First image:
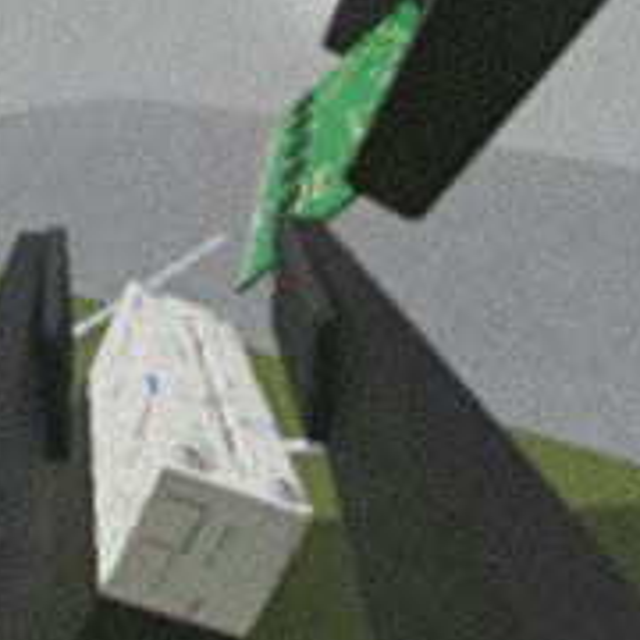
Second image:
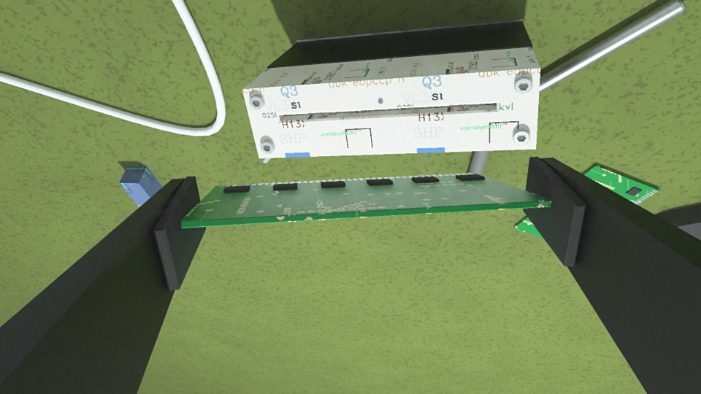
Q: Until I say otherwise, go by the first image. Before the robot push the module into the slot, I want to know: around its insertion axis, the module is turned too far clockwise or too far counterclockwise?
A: Too far clockwise
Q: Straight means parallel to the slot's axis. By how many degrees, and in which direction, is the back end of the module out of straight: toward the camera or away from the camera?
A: 16°, toward the camera
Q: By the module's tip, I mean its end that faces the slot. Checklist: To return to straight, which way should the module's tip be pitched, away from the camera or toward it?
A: The tip should be pitched 16° toward the camera.
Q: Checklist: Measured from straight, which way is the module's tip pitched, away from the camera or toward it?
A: The tip is pitched 16° away from the camera.
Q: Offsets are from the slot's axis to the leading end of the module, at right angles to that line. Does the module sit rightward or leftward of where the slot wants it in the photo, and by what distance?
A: Leftward, 7.9 mm
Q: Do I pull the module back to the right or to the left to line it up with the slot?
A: right
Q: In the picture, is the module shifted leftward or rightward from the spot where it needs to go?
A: It's shifted leftward.
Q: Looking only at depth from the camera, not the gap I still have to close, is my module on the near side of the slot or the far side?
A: It's on the far side.
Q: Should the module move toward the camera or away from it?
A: toward
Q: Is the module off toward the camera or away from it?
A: away
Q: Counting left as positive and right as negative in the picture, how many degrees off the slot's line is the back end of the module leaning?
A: -23°
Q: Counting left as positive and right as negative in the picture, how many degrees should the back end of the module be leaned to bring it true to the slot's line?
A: 23°
